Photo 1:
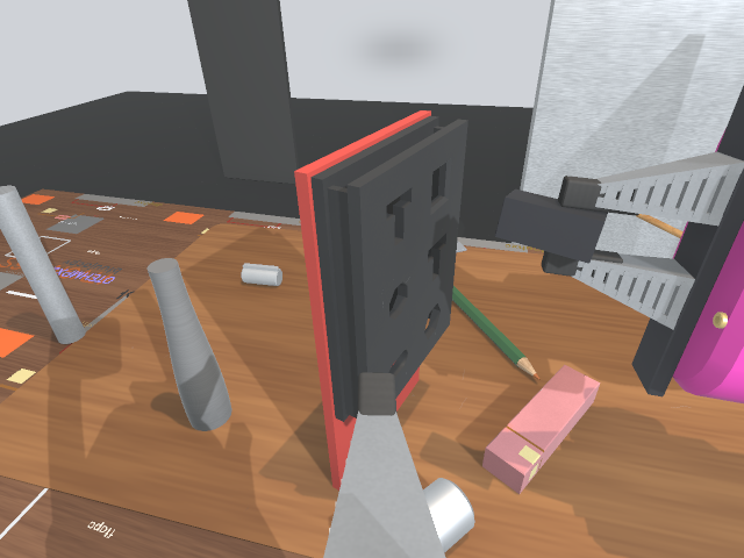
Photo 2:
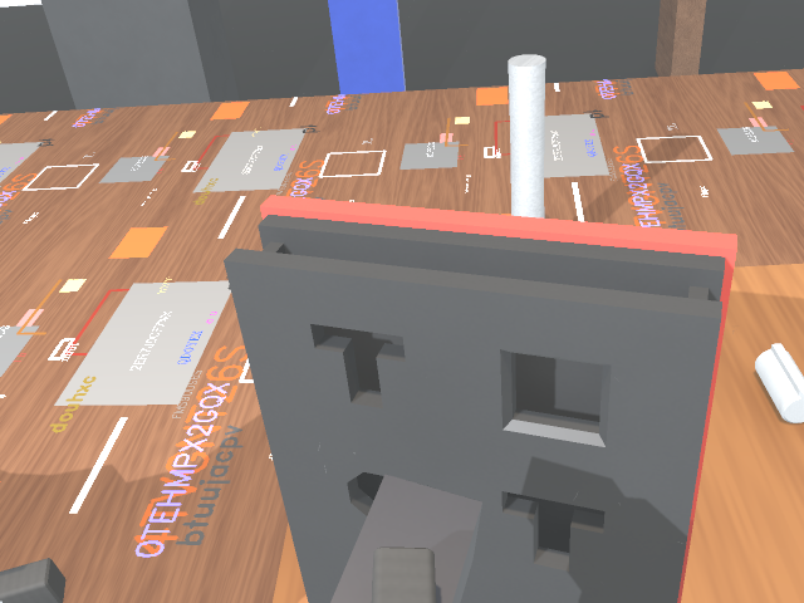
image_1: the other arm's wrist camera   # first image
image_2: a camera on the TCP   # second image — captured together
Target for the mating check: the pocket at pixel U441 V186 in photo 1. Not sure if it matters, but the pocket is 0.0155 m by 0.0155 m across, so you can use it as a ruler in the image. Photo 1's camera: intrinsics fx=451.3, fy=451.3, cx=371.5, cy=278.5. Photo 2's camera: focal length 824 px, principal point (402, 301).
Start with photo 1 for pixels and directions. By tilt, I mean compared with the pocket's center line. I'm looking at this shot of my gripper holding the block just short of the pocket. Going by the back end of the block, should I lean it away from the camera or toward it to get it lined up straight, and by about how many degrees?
Toward the camera, 3°
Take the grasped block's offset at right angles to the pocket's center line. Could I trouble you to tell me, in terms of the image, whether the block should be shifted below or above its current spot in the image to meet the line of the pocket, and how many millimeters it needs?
Above, 5.0 mm
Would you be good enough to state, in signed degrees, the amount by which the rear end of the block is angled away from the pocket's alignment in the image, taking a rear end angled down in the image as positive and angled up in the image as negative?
+3°
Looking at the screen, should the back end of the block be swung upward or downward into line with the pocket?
upward
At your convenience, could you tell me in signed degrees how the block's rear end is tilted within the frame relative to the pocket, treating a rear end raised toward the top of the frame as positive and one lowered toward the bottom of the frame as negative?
-3°
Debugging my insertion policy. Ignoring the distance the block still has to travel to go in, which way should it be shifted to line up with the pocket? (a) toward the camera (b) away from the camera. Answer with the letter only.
b
